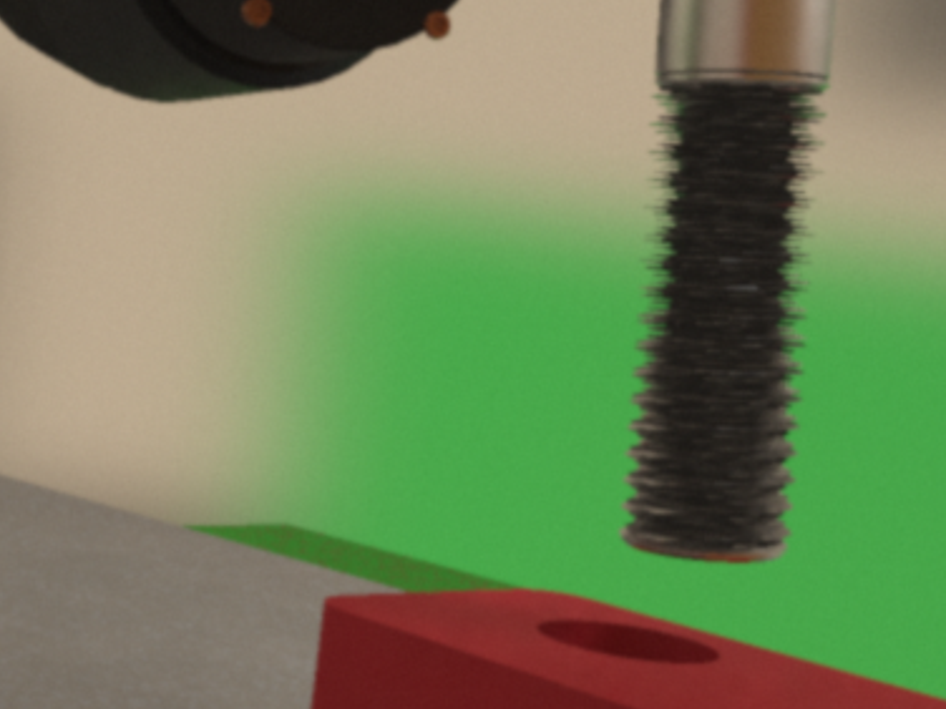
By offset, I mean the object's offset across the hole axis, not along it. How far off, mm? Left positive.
-7 mm

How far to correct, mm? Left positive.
7 mm

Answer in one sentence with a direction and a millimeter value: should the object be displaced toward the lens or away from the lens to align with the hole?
It should be displaced 3 mm toward the lens.

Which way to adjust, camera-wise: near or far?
Near.

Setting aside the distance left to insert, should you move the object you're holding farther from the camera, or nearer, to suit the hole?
Nearer

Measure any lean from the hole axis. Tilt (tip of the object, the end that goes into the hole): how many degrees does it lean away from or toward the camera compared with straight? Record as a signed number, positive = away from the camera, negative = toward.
3°

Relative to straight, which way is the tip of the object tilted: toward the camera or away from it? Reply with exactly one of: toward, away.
away

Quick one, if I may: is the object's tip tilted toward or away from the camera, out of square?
Away

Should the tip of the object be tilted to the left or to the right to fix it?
The tip should be tilted to the left.
